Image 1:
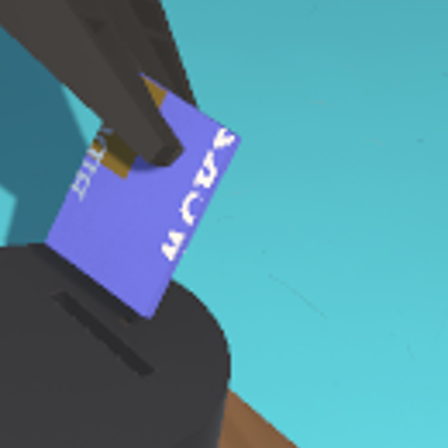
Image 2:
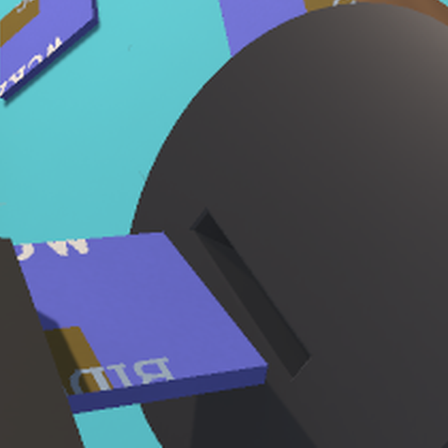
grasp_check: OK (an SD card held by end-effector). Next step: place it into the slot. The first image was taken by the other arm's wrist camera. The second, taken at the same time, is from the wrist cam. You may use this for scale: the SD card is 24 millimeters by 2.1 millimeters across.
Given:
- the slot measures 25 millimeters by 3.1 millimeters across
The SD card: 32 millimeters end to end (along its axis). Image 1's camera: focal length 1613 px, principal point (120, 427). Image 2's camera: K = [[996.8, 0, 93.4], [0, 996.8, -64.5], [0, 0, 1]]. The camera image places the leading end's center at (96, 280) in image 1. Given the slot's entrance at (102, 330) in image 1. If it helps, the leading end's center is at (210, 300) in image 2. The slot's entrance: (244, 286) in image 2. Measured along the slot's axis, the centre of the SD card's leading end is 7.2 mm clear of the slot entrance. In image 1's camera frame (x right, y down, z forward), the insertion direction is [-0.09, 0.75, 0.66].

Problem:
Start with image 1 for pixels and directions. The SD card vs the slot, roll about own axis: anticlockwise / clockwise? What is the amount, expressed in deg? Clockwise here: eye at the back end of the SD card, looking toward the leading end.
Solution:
6° anticlockwise

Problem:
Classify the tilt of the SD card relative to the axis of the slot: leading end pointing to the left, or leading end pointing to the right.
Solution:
Left

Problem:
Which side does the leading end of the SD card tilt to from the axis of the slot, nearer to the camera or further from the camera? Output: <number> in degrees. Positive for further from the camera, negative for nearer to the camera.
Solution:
-20

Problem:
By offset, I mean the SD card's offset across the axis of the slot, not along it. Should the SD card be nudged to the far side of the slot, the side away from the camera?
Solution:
No
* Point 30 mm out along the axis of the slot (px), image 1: (118, 174)
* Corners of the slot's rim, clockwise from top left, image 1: (50, 294), (64, 288), (156, 369), (141, 375)
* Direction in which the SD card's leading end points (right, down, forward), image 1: [-0.43, 0.84, 0.33]
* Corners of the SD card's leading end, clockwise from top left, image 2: (164, 231), (269, 364), (265, 383), (161, 247)
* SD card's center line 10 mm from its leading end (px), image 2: (125, 310)
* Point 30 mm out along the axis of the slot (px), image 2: (45, 194)
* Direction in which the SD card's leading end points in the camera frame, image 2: [0.92, 0.04, 0.39]
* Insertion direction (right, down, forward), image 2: [0.74, 0.48, 0.48]
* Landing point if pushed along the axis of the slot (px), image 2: (254, 319)
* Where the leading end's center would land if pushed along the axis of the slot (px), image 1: (93, 315)
